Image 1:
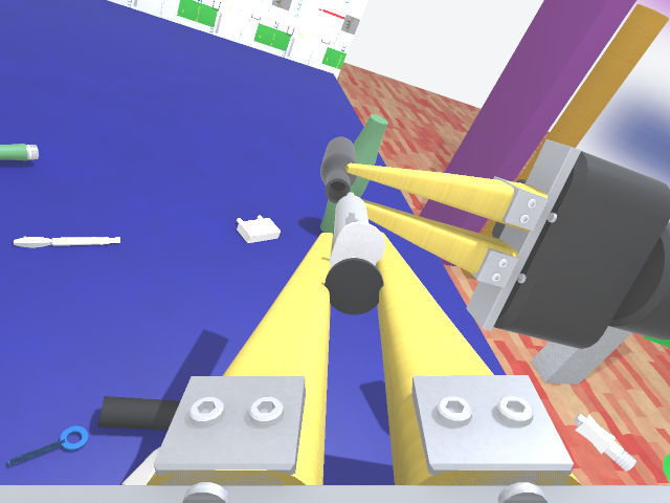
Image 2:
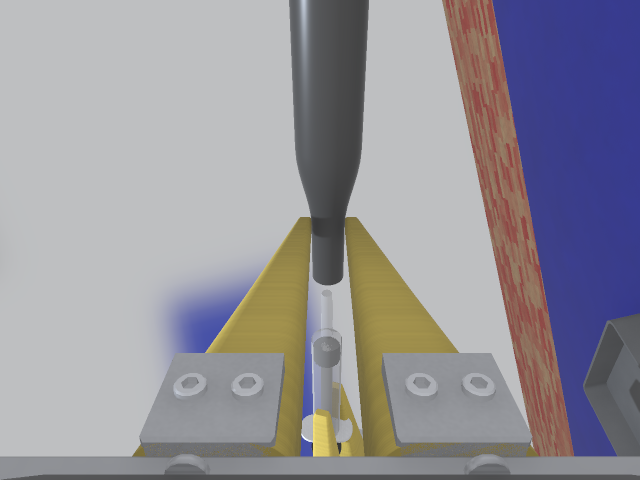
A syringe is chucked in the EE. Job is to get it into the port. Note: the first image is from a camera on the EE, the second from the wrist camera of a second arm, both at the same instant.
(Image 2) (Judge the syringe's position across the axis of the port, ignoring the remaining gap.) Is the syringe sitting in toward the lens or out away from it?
in

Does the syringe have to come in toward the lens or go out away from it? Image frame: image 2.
out

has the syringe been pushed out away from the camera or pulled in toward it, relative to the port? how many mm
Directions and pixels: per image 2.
pulled in toward the camera, 5.7 mm
